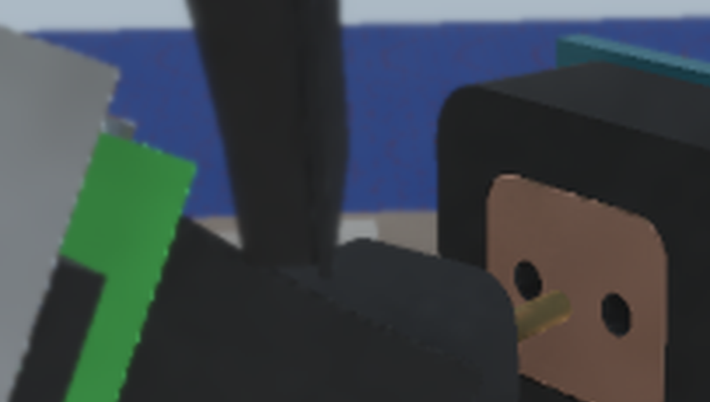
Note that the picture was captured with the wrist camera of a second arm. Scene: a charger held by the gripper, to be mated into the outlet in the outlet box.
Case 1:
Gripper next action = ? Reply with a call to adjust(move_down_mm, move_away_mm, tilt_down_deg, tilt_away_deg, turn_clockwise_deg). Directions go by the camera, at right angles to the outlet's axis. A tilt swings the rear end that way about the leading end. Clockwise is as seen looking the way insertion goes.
adjust(3.2, 2.0, -6, 6, 1)
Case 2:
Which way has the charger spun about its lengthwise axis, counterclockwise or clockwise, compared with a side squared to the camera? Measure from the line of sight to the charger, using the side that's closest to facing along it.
Clockwise
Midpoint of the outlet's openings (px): (570, 297)
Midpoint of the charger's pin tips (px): (509, 290)
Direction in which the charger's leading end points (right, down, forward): [0.67, -0.28, 0.69]
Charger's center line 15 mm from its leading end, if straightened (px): (422, 314)
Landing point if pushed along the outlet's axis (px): (573, 273)
